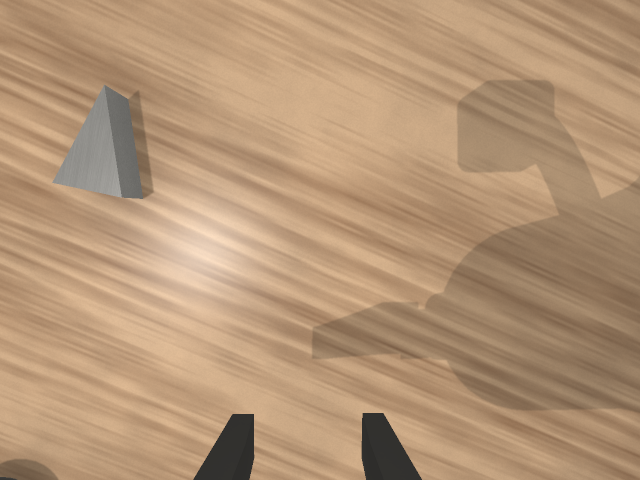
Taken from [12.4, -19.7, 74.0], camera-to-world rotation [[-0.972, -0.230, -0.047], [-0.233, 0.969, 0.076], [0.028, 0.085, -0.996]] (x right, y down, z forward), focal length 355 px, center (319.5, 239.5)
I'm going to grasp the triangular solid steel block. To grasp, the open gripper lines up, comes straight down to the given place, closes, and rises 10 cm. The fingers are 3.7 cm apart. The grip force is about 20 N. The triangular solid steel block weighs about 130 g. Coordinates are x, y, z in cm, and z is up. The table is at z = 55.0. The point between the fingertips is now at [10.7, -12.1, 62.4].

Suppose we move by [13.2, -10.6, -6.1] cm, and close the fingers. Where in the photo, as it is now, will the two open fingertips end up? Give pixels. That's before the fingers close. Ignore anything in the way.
[50, 90] and [129, 92]

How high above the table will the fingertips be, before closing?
1.3 cm

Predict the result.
It's held firmly, and lifts cleanly.
